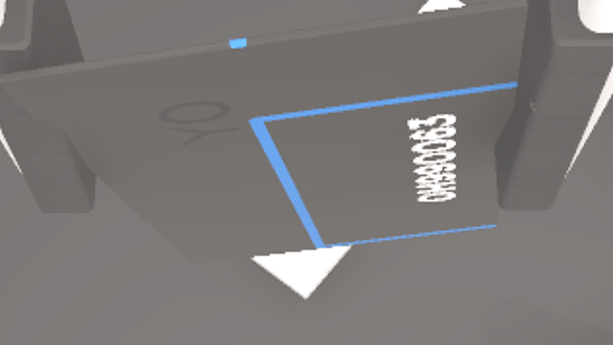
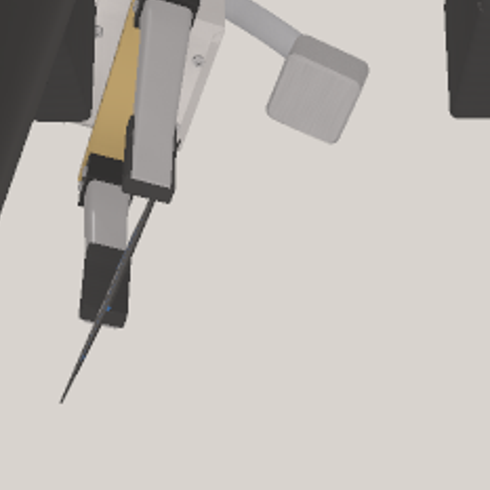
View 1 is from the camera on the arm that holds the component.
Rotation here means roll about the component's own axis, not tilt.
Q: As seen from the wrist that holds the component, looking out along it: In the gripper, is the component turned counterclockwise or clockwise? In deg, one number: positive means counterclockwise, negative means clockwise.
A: 5
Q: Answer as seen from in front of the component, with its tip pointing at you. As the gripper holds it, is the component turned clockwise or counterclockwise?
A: clockwise
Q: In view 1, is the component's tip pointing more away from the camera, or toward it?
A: away
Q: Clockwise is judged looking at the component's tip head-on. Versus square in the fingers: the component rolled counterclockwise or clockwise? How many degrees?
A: clockwise, 5°
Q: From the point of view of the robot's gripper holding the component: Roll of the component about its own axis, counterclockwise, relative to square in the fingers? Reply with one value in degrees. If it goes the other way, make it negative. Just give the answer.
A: 5
